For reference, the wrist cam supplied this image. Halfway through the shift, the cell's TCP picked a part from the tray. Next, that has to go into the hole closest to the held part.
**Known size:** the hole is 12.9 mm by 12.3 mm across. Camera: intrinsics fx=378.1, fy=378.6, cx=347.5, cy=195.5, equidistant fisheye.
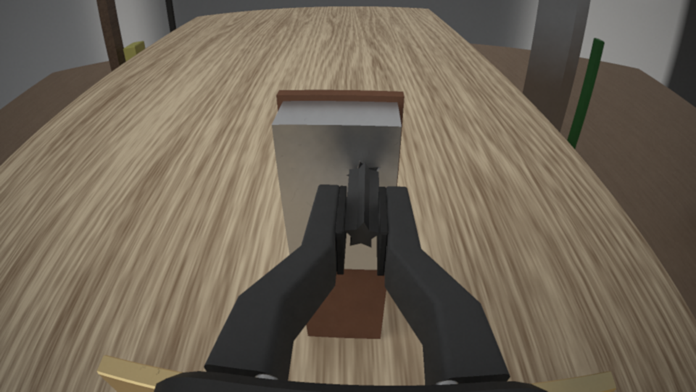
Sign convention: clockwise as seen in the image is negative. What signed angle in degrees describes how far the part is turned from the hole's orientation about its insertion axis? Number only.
-22
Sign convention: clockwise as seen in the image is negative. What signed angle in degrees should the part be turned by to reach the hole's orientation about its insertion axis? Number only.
22
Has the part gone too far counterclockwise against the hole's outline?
No
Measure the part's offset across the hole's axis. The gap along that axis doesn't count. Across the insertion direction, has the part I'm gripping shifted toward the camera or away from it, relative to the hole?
It has shifted toward the camera.
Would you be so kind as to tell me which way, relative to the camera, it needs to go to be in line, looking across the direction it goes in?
Away from the camera
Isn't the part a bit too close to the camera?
Yes
